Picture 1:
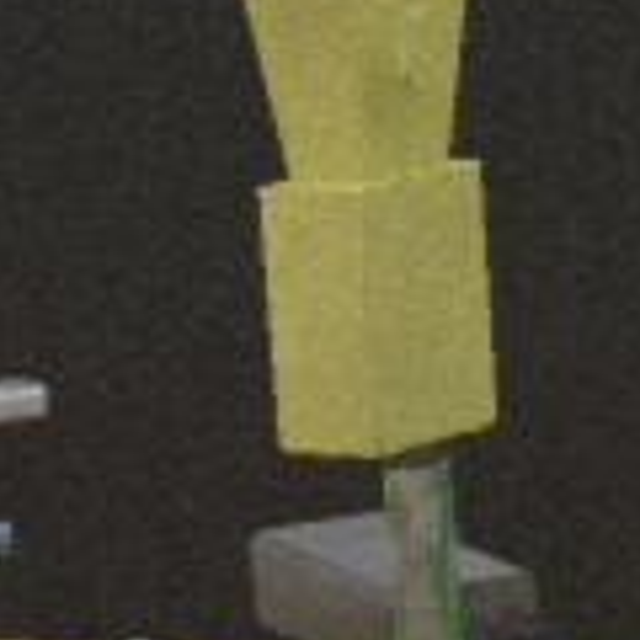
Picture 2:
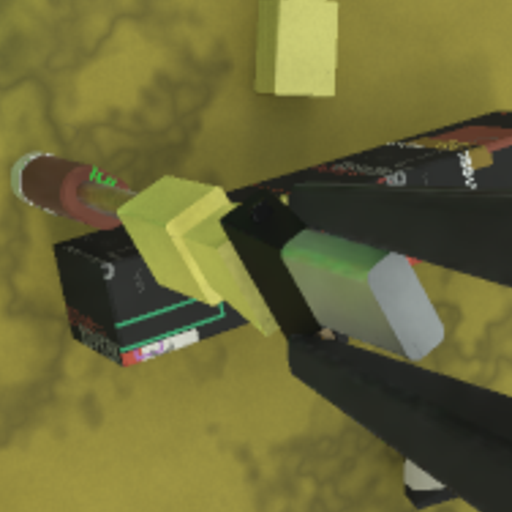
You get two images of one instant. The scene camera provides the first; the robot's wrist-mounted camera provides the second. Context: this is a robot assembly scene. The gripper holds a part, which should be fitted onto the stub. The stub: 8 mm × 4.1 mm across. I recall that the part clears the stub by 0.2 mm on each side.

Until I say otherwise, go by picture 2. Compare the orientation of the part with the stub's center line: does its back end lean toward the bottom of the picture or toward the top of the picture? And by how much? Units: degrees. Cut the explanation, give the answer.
0°
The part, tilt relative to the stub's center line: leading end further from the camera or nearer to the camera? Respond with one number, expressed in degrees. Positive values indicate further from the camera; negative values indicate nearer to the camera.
0
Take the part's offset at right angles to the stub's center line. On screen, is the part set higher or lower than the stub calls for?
lower
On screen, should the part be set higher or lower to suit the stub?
higher
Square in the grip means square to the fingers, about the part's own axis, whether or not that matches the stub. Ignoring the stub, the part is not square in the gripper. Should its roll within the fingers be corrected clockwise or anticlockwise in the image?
Clockwise
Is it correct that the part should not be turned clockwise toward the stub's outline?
Yes
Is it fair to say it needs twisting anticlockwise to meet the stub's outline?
Yes
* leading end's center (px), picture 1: [388, 438]
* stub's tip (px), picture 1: [416, 459]
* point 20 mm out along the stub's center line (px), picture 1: [396, 175]
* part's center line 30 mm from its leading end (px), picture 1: [357, 8]
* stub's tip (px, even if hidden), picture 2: [163, 216]
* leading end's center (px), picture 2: [163, 229]
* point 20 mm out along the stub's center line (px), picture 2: [220, 233]
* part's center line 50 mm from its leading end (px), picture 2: [329, 281]
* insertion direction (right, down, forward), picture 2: [-0.49, 0.00, 0.87]
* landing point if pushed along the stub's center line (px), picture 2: [159, 228]
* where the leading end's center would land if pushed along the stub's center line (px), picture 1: [390, 460]
